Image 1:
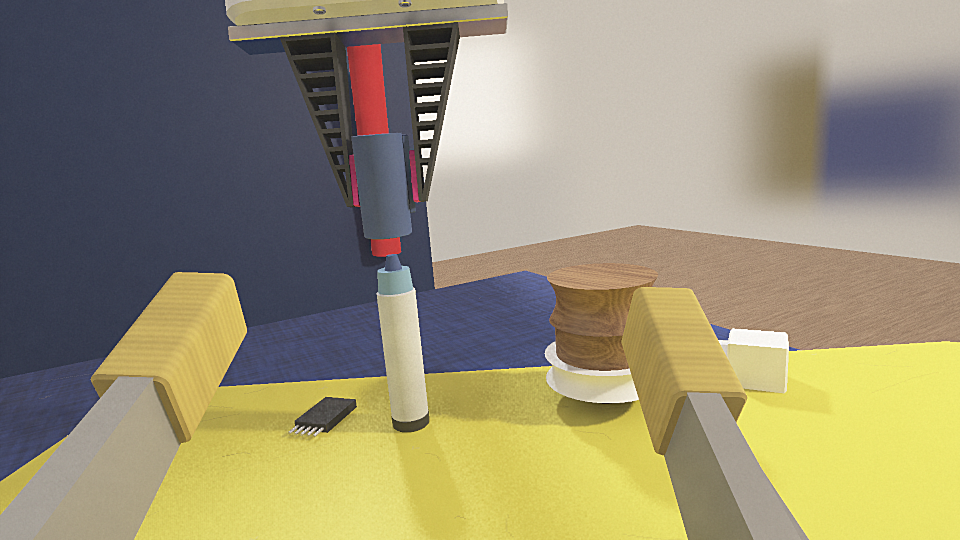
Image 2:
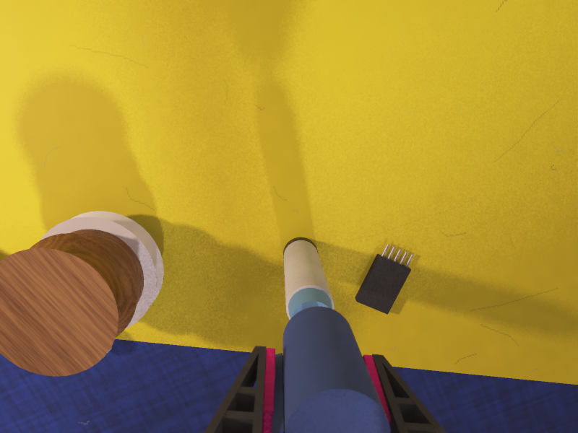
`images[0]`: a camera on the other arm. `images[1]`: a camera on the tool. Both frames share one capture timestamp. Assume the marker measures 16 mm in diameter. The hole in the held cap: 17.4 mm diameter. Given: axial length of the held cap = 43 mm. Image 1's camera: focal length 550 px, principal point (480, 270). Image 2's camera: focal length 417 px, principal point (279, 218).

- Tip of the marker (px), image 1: (391, 255)
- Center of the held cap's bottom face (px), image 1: (388, 234)
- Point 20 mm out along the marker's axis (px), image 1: (386, 211)
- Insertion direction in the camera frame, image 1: [0.08, 0.97, 0.22]
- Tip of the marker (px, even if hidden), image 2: (314, 329)
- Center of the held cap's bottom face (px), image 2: (317, 339)
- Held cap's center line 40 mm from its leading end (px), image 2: (335, 426)
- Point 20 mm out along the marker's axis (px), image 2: (320, 363)
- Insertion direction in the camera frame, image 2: [0.00, -0.22, 0.98]
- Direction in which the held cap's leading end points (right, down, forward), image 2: [0.00, -0.17, 0.99]
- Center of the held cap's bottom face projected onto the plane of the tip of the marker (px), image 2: (314, 323)
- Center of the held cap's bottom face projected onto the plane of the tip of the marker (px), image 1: (390, 256)
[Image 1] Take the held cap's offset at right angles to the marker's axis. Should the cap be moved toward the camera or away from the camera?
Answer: away from the camera
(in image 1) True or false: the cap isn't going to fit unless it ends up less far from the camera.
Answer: False
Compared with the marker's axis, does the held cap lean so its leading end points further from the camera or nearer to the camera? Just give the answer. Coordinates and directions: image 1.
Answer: Further
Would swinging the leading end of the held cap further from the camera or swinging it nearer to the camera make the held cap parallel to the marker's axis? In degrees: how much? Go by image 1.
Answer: Nearer, 2.7 degrees
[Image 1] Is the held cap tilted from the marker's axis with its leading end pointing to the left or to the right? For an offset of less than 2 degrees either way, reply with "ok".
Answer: ok
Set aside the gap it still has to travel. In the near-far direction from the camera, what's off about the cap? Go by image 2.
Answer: It's too near the camera.
